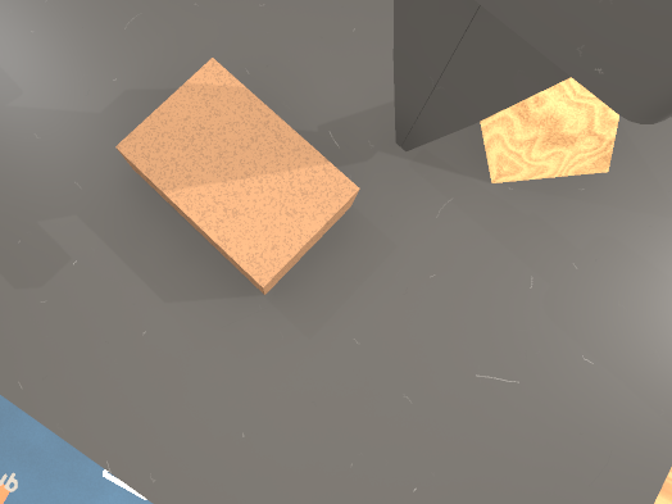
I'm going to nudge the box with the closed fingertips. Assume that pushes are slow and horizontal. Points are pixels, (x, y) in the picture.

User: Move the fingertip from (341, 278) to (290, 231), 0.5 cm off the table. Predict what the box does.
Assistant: It slides along with almost no turn.
